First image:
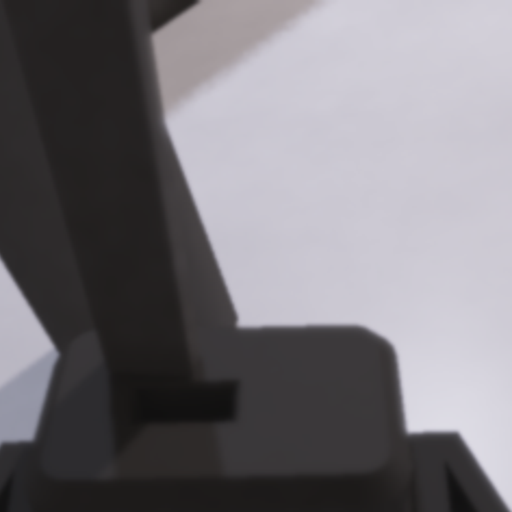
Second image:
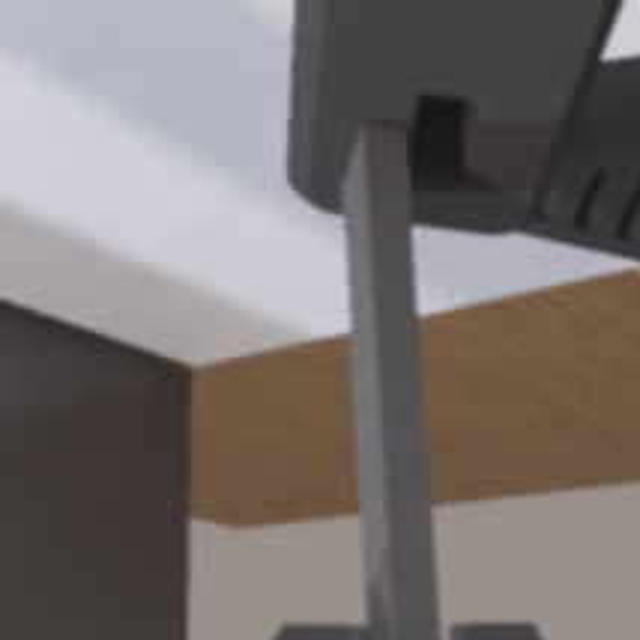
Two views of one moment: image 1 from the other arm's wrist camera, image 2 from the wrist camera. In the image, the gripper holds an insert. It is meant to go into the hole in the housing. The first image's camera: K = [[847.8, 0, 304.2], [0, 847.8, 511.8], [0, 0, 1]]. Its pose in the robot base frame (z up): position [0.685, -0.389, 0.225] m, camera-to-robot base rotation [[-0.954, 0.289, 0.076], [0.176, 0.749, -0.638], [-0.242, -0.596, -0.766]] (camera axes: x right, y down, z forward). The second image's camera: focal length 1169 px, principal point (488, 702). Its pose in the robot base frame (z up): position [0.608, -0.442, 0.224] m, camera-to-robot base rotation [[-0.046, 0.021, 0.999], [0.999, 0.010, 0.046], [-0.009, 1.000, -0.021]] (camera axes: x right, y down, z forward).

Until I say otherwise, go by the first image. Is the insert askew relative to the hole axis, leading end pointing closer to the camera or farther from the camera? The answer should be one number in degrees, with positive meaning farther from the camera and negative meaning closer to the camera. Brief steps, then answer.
Leading end at (154, 360)
20 mm back along its center line: (106, 141)
If it were straight, that would be at (108, 129)
The difference has a component of 10.5 px closer to the camera
At about 6.92 px/mm, that's 10.5 / 6.92 = 1.5 mm
Its tail end leans asin(1.5 / 20) = 4° that way, so its leading end points farther from the camera
Answer: +4
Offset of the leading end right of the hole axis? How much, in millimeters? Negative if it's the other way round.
-1.8
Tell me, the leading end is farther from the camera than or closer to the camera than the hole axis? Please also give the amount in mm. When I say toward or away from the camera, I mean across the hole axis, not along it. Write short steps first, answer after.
The first image: leading end at (154, 360), hole at (183, 401)
The second image: leading end at (372, 160), hole at (442, 141)
Let g be the gap along the axis, d the offset away from the first image's camera, and s the offset to the right in the first image
s ≈ -1.8 mm
In the first image it looks 3.9 mm out along the axis: 0.75 g + 0.66 d + 0.01 s = 3.9
In the second image it looks -5.4 mm across the axis (right is positive): -1.0 d - 0.05 s = -5.4
Solving: g = 0.4 mm, d = 5.5 mm
Answer: farther, 5.5 mm
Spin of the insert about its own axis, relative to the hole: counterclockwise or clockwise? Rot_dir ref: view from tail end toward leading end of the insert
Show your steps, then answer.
Across its leading end, its midline runs from (111, 357) to (196, 362)
Matched to the hole, that would run from (110, 360) to (197, 359)
So it's rolled about 7° clockwise
Answer: clockwise
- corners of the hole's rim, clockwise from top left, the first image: (135, 385), (236, 382), (233, 418), (128, 421)
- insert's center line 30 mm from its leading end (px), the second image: (395, 513)
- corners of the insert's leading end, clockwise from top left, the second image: (362, 124), (405, 131), (382, 194), (342, 188)
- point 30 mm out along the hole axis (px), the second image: (438, 498)
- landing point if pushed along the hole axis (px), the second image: (372, 157)
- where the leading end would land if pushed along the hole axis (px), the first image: (154, 362)
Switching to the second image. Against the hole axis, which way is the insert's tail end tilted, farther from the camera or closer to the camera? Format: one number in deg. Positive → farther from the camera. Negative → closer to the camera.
0
